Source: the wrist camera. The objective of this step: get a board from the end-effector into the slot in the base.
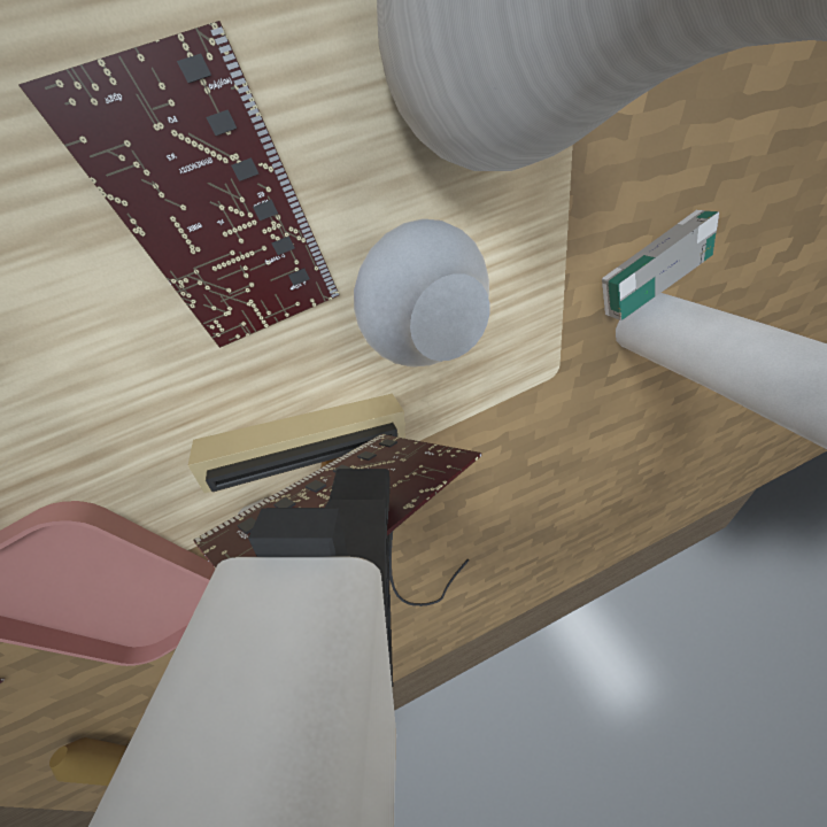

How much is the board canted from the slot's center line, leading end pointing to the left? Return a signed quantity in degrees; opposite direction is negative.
26
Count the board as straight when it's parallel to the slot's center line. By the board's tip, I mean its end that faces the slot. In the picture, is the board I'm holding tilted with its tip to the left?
Yes
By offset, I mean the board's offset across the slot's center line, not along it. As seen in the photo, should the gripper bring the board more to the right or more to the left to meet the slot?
It should bring it more to the right.
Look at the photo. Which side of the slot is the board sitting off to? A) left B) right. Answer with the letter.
A
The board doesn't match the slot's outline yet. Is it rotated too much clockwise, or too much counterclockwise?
It's rotated too much clockwise.
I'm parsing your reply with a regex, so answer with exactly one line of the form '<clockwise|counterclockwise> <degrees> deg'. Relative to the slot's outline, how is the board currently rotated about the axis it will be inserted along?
clockwise 2 deg
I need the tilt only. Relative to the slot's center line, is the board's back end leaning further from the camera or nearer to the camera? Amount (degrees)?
23 degrees nearer
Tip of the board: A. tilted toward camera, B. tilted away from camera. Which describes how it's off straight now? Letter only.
B
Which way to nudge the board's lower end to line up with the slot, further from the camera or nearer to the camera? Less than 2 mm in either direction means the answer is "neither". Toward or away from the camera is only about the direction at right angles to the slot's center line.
Further
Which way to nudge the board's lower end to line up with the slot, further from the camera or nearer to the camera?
Further
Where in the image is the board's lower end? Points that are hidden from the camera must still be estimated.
(306,477)
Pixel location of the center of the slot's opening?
(310,458)
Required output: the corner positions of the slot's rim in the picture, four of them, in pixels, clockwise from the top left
(218,481), (389,435), (389,438), (220,485)
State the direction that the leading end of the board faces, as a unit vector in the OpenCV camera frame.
[-0.72, -0.08, 0.69]
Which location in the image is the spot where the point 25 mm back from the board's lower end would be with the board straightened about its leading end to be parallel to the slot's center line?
(315,521)
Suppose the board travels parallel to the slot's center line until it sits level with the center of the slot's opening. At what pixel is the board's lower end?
(299,438)
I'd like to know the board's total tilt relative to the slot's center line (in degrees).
34
